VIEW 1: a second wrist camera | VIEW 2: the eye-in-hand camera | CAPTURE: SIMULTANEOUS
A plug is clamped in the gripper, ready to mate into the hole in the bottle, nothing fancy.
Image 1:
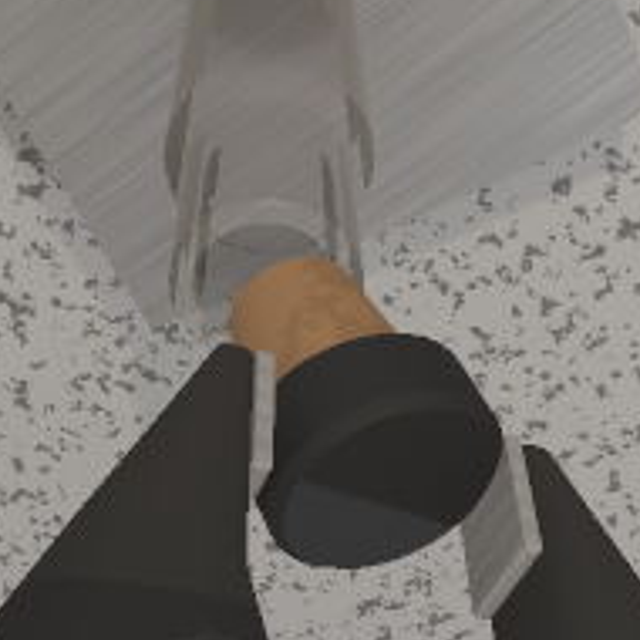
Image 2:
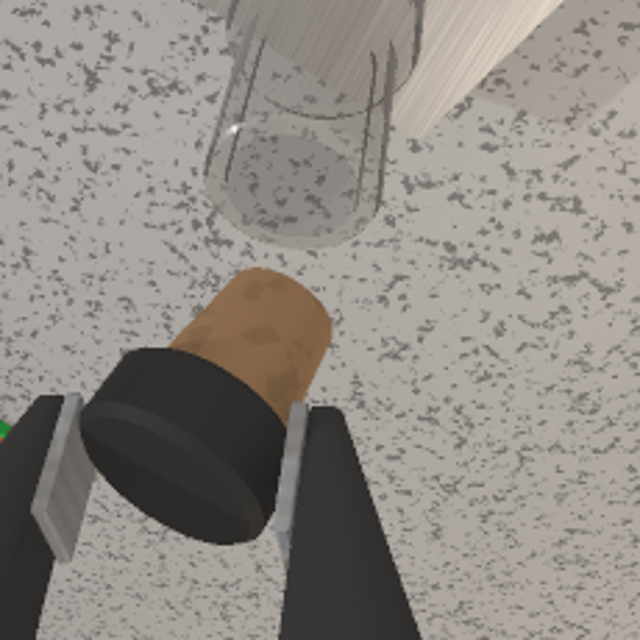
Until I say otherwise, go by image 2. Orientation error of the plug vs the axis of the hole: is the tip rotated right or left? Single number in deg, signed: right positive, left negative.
20
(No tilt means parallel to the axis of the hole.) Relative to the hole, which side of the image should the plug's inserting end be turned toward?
Left
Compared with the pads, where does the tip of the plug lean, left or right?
right
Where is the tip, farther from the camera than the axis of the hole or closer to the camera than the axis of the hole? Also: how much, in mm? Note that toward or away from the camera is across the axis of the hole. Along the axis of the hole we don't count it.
5.7 mm farther
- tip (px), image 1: (292, 308)
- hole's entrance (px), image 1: (266, 287)
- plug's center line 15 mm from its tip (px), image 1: (353, 422)
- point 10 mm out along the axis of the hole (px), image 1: (265, 343)
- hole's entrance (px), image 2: (292, 187)
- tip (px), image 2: (281, 310)
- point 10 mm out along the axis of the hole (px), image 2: (279, 254)
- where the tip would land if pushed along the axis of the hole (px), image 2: (296, 227)
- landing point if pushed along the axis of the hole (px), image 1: (291, 241)
